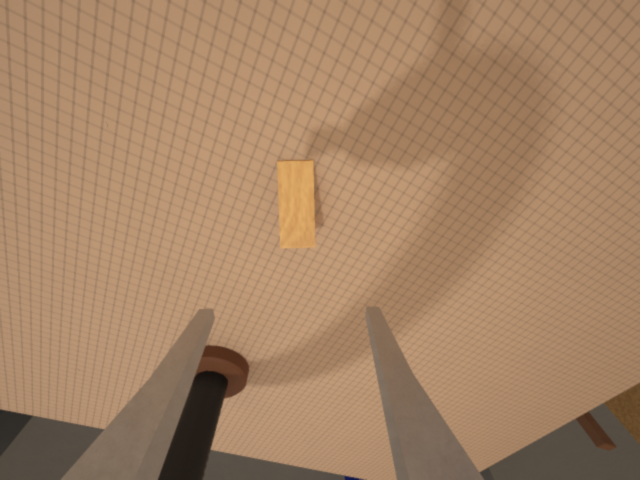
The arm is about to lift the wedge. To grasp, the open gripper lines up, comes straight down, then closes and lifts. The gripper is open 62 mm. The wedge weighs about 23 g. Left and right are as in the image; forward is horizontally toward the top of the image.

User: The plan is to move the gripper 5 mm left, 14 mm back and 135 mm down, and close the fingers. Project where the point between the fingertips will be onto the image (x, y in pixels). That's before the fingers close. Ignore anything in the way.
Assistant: (296, 205)

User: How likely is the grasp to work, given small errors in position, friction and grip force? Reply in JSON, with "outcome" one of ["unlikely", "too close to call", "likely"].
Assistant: {"outcome": "unlikely"}

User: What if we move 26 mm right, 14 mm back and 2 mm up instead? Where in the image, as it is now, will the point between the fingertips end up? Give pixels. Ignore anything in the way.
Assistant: (351, 337)

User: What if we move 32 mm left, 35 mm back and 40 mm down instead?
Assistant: (243, 305)

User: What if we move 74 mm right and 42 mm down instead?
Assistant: (432, 252)

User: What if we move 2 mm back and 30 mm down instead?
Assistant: (294, 271)
